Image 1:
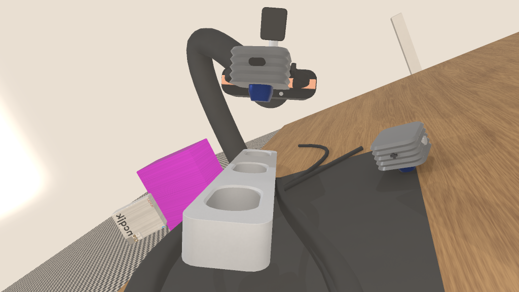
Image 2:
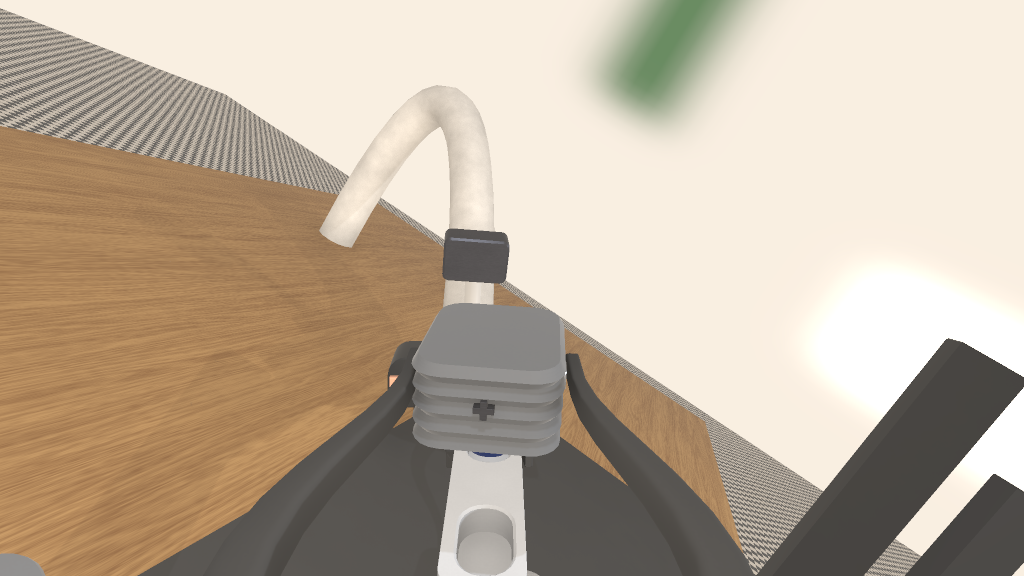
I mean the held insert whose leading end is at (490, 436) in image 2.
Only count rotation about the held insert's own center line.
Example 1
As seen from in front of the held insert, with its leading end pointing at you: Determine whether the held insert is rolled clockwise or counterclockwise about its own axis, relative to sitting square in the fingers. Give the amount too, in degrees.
Counterclockwise, 5°

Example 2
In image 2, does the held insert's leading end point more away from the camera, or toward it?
Away

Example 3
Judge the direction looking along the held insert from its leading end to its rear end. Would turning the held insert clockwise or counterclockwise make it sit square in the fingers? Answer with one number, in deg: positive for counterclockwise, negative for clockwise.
-5

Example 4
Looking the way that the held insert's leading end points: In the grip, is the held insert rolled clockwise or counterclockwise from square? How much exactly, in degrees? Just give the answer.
Clockwise, 5°
